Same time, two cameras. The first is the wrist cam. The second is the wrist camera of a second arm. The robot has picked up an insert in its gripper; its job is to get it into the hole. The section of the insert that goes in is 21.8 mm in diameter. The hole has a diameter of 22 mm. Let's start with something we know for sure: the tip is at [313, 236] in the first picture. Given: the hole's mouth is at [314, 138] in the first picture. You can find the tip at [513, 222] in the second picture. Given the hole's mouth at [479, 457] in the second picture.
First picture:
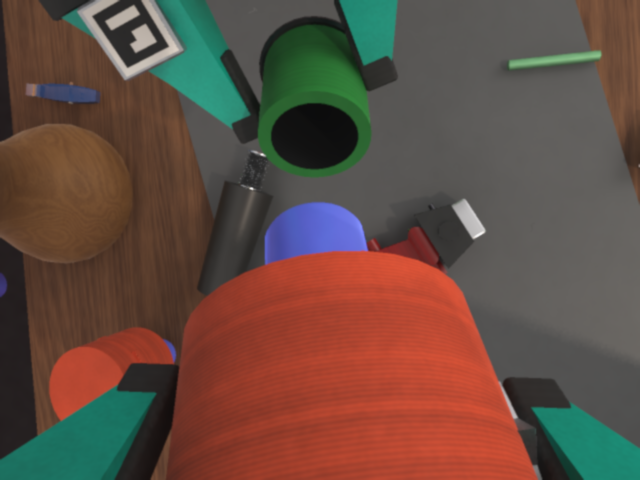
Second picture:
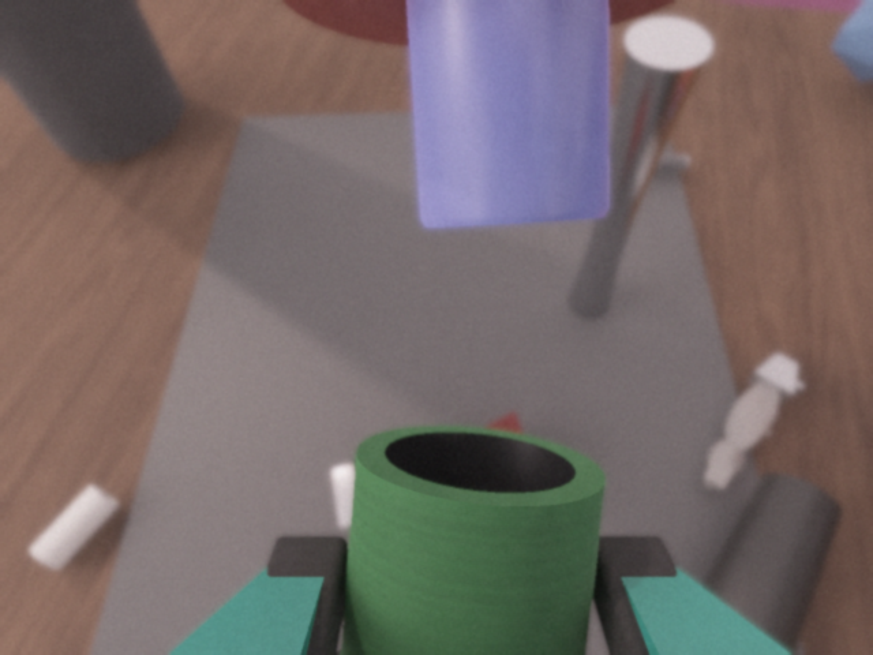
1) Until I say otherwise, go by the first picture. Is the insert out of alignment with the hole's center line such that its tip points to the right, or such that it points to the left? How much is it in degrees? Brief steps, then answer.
Tip at [313, 236]
30 mm back along its center line: [330, 362]
If it were straight, that would be at [314, 372]
The difference has a component of 15.4 px to the right
At about 5.59 px/mm, that's 15.4 / 5.59 = 2.8 mm
Its tail end leans asin(2.8 / 30) = 5° that way, so its tip points to the left
=> 5° left
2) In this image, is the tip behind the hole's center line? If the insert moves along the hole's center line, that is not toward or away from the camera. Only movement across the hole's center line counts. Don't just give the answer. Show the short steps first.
The first picture: tip at [313, 236], hole at [314, 138]
The second picture: tip at [513, 222], hole at [479, 457]
Let g be the gap along the axis, d the offset away from the first picture's camera, and s the offset to the right in the first picture
s ≈ -0.4 mm
In the first picture it looks 21.2 mm out along the axis: 0.68 g + 0.74 d = 21.2
In the second picture it looks 27.2 mm out along the axis: 0.96 g + 0.28 d + 0.09 s = 27.2
Solving: g = 27.3 mm, d = 3.5 mm
=> Yes
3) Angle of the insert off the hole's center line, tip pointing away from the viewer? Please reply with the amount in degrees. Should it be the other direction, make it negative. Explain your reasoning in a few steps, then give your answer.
If it were straight, the insert would be seen about 56° from end-on
It's seen about 47° from end-on
Its tail end leans 56 - 47 = 9° toward the viewer, so its tip points away from the viewer
=> +9
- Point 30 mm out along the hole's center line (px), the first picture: [315, 237]
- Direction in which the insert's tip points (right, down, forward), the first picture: [-0.11, -0.73, 0.67]
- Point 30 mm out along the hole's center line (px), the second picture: [503, 196]
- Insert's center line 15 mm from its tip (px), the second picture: [508, 87]
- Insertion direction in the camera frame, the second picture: [-0.09, 0.99, 0.08]
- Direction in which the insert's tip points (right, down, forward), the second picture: [0.06, 0.98, 0.18]
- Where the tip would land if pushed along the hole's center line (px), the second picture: [491, 451]
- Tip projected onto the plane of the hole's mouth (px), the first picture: [313, 149]
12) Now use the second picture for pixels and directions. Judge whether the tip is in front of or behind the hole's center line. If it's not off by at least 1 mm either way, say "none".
Behind
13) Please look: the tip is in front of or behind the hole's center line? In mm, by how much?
3.2 mm behind
